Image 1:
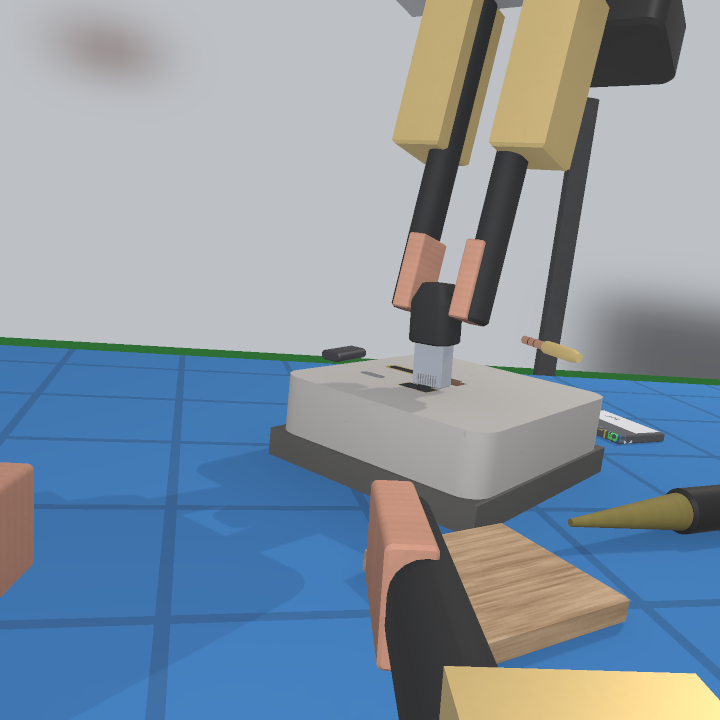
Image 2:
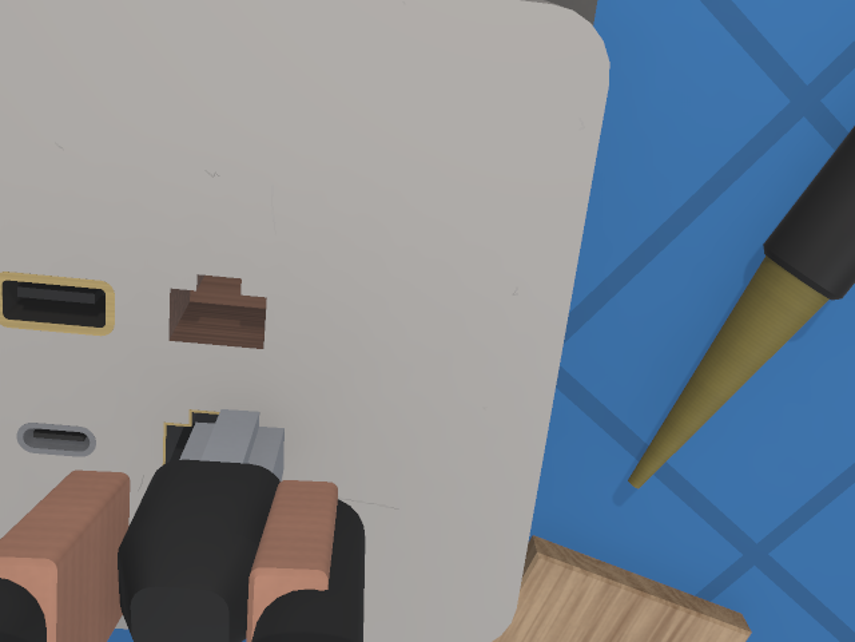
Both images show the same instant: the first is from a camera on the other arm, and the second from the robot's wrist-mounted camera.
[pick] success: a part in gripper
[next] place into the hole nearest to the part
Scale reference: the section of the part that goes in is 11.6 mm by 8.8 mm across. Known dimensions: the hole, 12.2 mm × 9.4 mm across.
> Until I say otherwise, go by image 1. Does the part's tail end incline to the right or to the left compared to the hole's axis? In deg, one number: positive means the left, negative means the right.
3
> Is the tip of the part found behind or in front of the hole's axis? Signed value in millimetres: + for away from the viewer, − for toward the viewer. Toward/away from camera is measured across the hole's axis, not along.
-0.3
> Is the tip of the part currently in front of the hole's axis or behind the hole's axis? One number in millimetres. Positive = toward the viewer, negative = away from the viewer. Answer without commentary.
0.3
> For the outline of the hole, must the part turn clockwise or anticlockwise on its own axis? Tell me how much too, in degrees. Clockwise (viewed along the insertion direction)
Clockwise, 2°
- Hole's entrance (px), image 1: (417, 387)
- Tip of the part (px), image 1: (431, 384)
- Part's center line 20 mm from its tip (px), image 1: (435, 327)
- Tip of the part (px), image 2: (240, 446)
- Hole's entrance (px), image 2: (211, 452)
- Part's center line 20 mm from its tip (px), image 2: (210, 534)
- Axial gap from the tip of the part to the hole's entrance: 1.7 mm
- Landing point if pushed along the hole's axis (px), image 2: (242, 440)
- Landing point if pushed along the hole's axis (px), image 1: (430, 389)
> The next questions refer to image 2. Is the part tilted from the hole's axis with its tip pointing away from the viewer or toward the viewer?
Toward
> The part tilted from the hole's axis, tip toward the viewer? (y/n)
Yes
